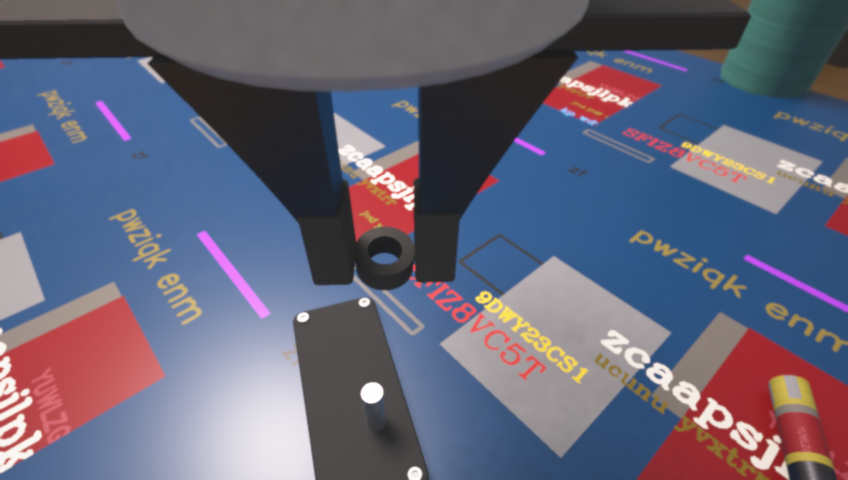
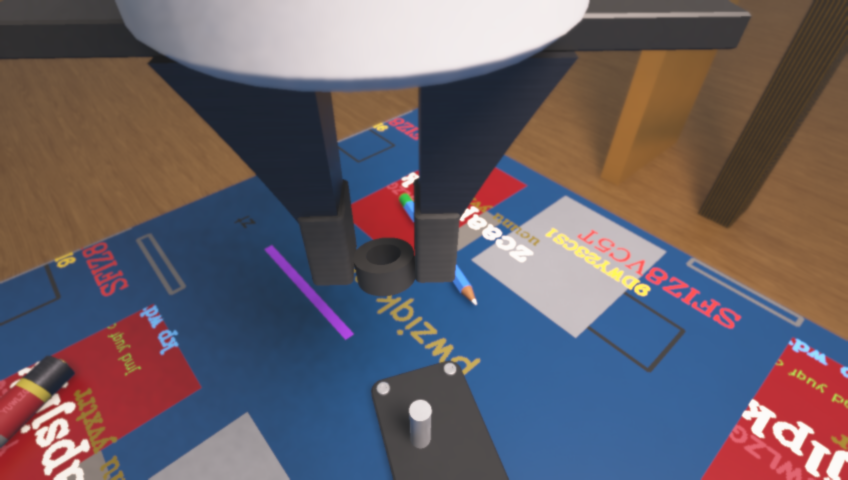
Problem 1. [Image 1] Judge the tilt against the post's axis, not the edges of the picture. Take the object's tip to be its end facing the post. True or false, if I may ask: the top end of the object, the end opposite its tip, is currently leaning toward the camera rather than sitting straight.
True

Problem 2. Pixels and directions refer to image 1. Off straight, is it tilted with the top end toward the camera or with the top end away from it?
Top toward

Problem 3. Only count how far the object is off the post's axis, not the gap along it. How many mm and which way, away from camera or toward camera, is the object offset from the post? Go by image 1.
2.9 mm toward the camera.

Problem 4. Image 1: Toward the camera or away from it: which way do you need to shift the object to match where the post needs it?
Away

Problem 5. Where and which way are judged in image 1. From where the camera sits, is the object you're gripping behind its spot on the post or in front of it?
In front

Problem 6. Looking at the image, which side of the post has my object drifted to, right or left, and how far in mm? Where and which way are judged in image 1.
Right, 8.4 mm
